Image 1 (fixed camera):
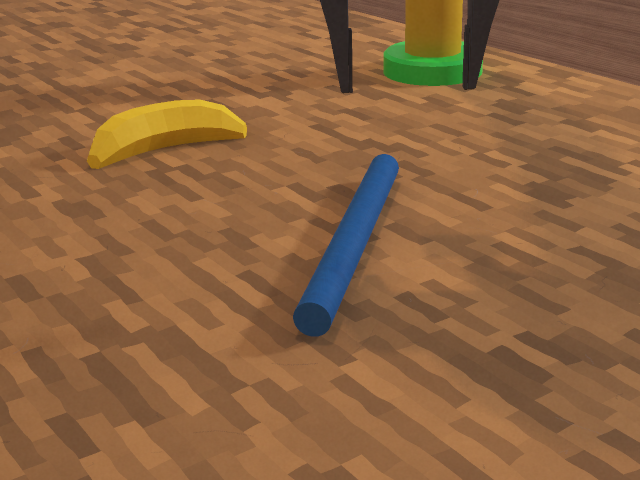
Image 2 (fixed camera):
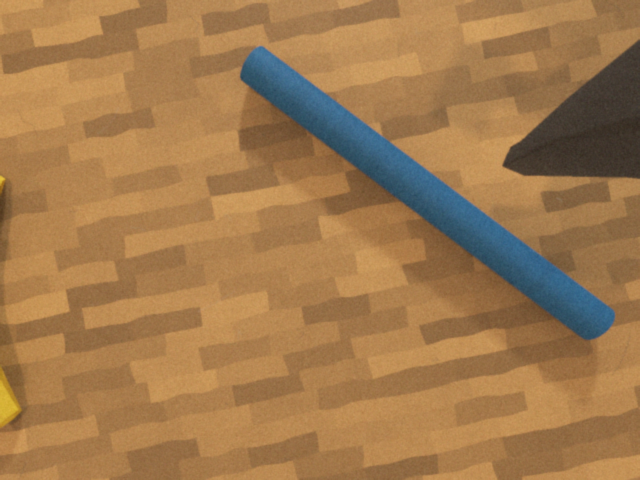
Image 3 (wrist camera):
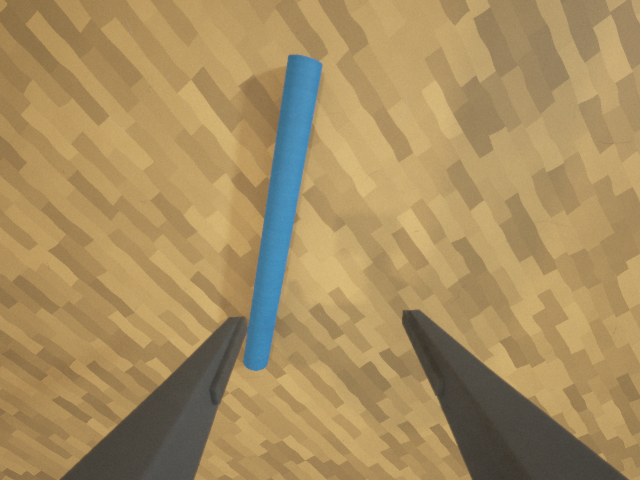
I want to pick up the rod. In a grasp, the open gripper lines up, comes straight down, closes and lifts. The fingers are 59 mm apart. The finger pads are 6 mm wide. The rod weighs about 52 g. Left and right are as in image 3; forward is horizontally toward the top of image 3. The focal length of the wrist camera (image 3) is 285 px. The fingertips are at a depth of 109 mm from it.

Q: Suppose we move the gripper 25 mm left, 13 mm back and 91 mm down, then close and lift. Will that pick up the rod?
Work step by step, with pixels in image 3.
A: Open fingertips: (242, 260) and (327, 257)
Their height above the table: 4 mm
Way in: clear.
The fingers overlap it by 15 mm from their tips.
Width at the pads: 20 mm
Once gripped, the pads press on it about 10° from head-on.
Weight: about 52 g
Center of mass: (276, 237), 18 mm horizontally from the middle of where it's gripped
The pads can hold that.
Answer: Yes
